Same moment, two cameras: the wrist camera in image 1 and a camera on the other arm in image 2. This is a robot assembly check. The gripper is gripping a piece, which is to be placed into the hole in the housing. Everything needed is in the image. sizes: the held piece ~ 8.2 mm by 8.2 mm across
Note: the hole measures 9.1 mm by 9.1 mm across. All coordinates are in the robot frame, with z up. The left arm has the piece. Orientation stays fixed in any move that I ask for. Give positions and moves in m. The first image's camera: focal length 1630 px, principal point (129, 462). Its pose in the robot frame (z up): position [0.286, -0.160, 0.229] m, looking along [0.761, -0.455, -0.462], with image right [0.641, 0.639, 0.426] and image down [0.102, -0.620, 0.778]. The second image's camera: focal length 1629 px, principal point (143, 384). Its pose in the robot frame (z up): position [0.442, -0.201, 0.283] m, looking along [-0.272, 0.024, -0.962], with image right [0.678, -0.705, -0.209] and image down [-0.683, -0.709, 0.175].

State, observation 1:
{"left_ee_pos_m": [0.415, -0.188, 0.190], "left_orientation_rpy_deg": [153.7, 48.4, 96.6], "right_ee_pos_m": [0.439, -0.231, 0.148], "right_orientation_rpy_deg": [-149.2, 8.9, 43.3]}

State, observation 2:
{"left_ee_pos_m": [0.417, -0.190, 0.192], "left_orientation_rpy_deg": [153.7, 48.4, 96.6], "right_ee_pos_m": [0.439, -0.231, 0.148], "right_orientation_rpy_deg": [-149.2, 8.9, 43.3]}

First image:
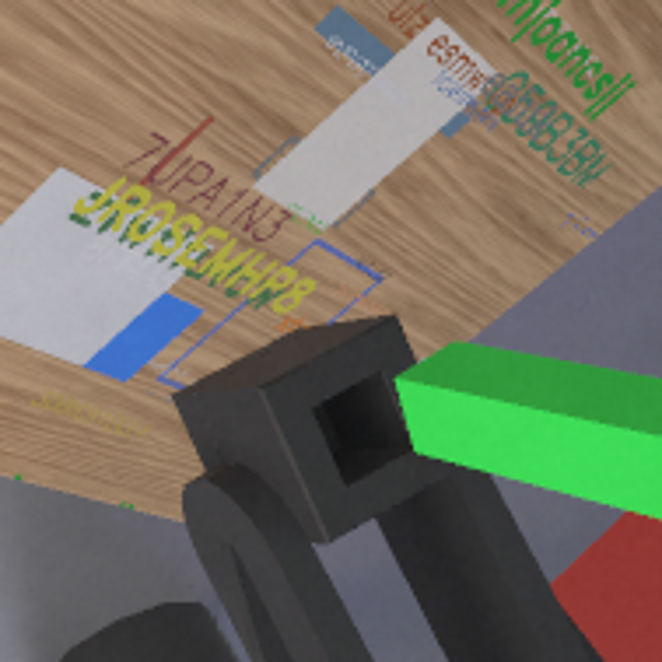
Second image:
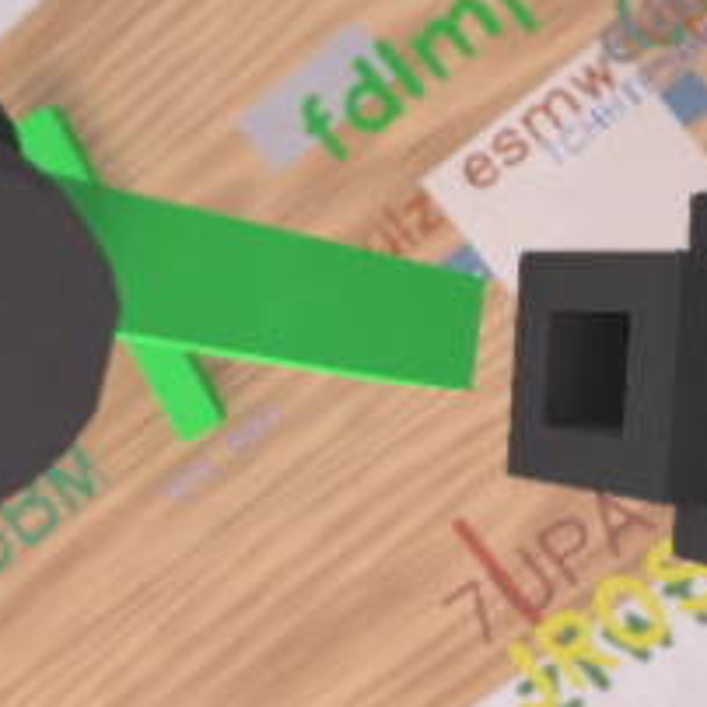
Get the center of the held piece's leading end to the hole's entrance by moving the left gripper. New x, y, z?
[0.422, -0.200, 0.187]

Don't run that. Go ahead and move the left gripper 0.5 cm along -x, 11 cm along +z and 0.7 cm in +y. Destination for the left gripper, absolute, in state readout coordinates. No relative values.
[0.412, -0.183, 0.302]

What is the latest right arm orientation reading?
[-149.2, 8.9, 43.3]

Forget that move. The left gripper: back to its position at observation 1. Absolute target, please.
[0.415, -0.188, 0.190]
